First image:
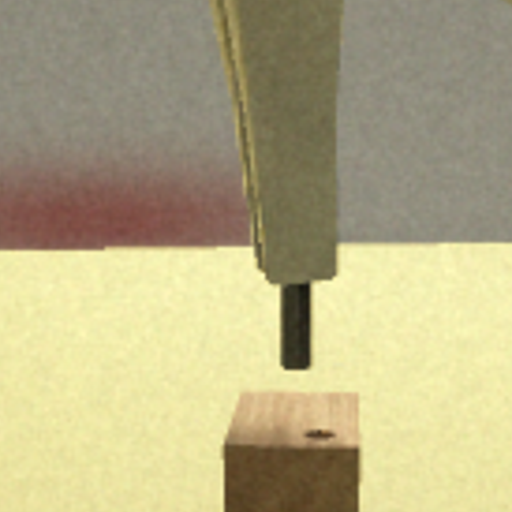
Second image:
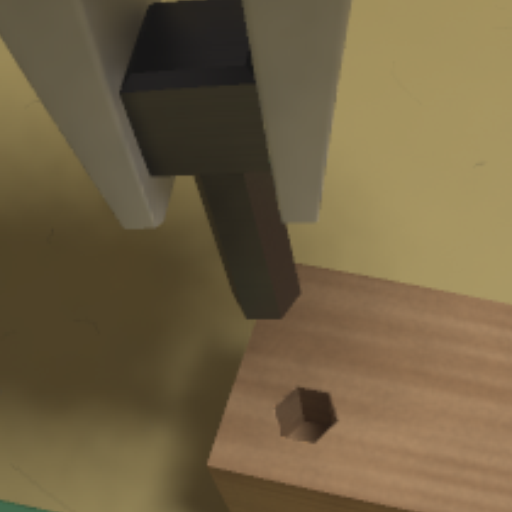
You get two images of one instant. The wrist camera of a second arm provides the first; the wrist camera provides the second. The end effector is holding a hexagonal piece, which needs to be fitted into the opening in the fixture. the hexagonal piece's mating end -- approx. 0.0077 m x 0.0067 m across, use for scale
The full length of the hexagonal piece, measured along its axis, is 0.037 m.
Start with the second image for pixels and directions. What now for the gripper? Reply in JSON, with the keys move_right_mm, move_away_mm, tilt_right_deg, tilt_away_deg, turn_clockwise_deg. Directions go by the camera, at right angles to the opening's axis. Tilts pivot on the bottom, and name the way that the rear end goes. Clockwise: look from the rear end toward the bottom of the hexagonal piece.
{"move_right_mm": 1.6, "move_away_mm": -6.9, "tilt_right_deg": 2, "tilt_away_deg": 0, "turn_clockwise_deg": 12}
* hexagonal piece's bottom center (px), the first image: (295, 366)
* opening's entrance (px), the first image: (319, 434)
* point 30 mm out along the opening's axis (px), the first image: (320, 306)
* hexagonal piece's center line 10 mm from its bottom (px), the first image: (296, 322)
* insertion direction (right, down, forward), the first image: [-0.02, 0.93, 0.36]
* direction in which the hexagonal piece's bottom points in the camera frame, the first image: [-0.04, 0.92, 0.40]
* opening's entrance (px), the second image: (305, 413)
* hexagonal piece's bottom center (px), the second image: (266, 293)
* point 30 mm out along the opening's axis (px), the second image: (279, 274)
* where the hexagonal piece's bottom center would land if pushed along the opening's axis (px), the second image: (282, 368)
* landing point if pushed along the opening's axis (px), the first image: (295, 439)
